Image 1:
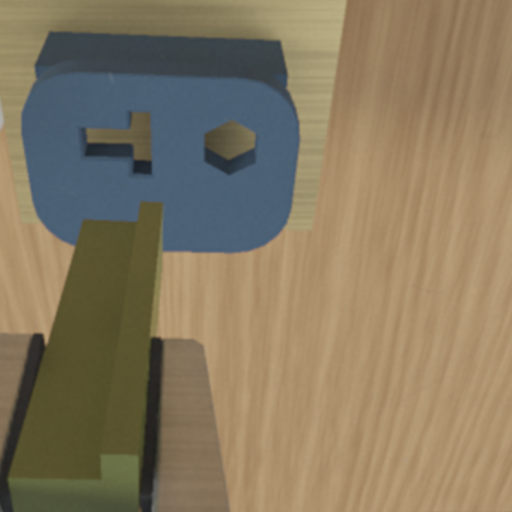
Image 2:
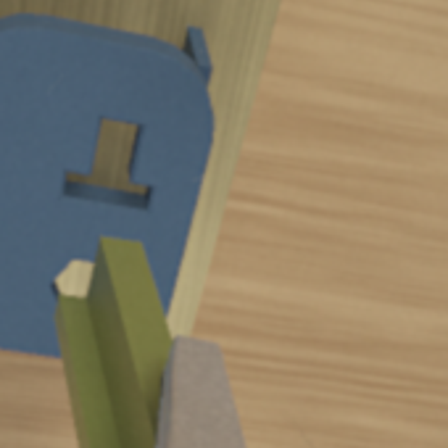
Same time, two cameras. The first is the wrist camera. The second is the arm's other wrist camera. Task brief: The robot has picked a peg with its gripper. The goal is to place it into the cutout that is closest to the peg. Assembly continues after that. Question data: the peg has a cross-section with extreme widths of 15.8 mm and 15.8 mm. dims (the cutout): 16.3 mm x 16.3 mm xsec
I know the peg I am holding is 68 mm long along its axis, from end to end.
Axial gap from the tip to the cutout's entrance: 36.3 mm
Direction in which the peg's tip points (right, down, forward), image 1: [-0.03, -0.59, 0.80]
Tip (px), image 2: (110, 281)
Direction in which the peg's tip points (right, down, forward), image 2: [-0.17, -0.61, 0.78]

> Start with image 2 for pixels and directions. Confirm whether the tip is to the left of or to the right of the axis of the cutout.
Left
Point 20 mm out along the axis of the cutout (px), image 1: (108, 189)
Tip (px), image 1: (123, 236)
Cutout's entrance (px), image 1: (116, 144)

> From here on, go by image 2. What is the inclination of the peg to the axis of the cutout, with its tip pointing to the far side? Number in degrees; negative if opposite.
-1

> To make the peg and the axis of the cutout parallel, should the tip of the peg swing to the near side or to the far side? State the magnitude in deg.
1° to the far side
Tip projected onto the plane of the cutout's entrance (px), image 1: (135, 148)
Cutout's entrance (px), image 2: (113, 165)
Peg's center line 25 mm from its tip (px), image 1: (110, 305)

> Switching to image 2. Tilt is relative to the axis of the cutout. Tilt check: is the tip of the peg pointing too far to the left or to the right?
left
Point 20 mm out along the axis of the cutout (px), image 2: (117, 213)

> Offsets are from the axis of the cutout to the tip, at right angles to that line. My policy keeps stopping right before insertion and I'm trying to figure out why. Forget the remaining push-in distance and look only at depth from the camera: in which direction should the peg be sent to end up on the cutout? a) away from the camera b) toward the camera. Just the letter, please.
b

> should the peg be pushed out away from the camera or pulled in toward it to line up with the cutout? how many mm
pulled in toward the camera, 4.1 mm
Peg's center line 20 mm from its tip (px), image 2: (128, 348)
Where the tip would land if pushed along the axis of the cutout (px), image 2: (104, 186)

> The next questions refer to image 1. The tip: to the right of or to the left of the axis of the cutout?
Right
